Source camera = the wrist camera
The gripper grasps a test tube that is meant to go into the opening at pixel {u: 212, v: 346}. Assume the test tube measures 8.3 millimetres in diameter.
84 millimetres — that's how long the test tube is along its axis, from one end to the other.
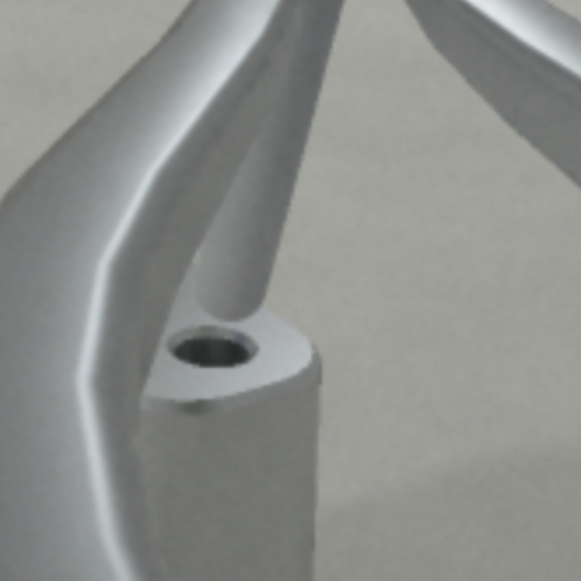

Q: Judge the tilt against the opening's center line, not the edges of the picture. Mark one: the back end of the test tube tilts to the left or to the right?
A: right
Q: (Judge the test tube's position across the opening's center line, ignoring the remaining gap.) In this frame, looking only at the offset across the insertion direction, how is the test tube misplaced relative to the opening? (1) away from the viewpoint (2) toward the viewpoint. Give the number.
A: 2
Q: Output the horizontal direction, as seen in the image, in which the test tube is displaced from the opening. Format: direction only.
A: right
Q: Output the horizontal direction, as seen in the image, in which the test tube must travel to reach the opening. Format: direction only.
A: left
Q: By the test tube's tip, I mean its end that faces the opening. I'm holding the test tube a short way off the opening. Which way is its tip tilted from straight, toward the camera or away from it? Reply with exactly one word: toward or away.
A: away
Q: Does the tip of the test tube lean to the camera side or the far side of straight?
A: It leans to the far side, by 15°.
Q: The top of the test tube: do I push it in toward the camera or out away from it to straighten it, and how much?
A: Out away from the camera, 15 degrees
